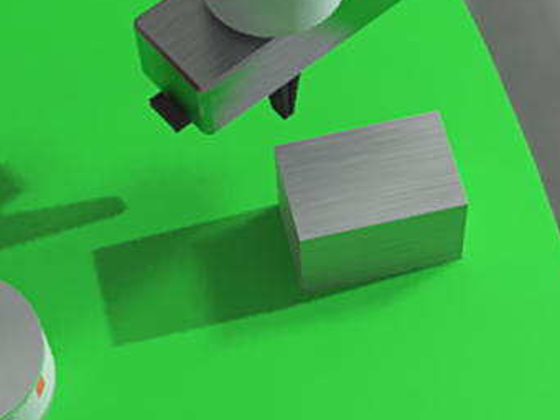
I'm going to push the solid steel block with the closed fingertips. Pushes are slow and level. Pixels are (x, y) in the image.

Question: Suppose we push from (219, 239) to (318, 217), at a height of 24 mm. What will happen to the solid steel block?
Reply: It slides along with almost no turn.
